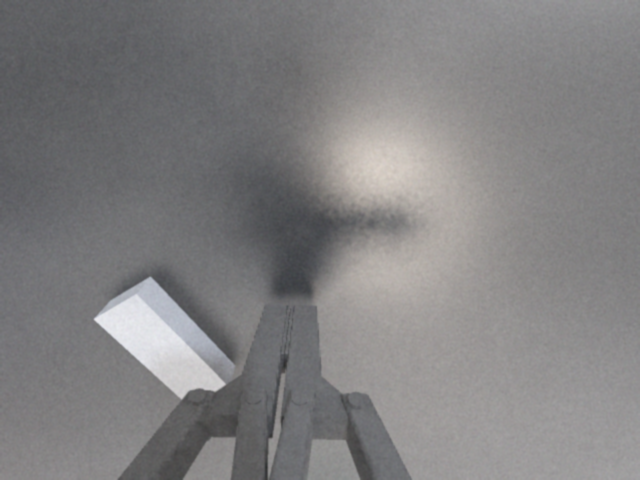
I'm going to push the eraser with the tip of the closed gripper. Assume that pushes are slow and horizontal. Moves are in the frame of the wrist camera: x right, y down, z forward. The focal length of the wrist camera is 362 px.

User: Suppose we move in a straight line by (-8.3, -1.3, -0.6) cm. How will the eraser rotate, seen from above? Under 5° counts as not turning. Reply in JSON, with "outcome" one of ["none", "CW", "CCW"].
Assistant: {"outcome": "CCW"}

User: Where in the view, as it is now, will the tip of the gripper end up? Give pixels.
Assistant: (66, 281)

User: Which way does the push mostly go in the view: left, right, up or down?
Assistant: left

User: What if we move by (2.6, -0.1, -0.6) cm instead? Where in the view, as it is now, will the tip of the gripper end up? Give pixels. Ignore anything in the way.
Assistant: (359, 315)
